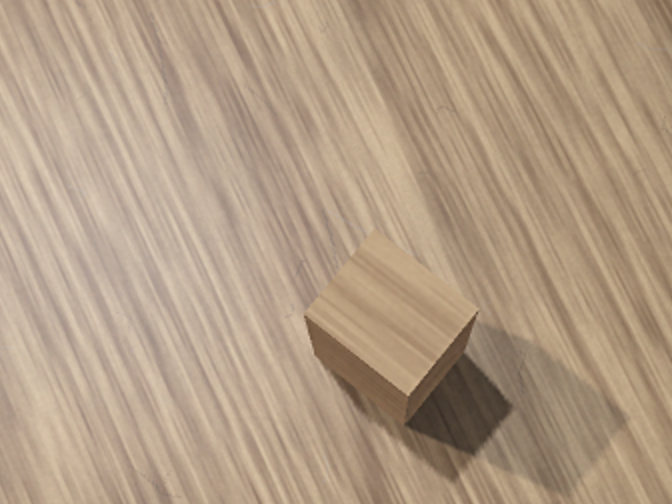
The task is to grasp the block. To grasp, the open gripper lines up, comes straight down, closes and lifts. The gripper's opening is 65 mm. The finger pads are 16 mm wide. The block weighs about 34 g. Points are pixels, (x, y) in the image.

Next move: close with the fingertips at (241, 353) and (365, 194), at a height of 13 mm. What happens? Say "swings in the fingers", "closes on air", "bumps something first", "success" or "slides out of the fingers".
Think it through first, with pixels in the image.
Way in: clear.
Between the pads: nothing. They close 8 mm to the side of it.
Answer: closes on air
